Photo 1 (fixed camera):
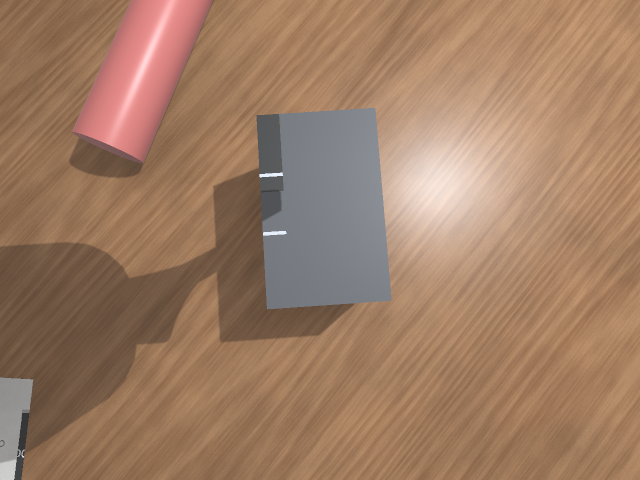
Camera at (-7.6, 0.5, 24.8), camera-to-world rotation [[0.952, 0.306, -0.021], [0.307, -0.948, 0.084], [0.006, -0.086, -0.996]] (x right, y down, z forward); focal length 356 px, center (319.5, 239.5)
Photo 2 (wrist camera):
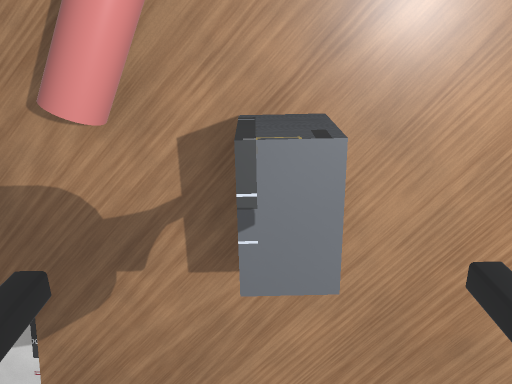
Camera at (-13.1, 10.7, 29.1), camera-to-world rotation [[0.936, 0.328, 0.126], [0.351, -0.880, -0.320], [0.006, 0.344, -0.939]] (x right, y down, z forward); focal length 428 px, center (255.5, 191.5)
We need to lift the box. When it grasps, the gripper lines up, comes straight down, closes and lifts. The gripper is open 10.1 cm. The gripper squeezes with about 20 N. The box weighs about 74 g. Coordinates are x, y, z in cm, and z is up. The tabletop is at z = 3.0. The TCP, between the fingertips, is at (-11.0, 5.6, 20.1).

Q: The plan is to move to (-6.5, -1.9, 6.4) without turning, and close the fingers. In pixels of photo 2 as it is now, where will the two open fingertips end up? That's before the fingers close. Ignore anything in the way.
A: (199, 283) and (364, 279)

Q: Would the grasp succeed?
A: No.
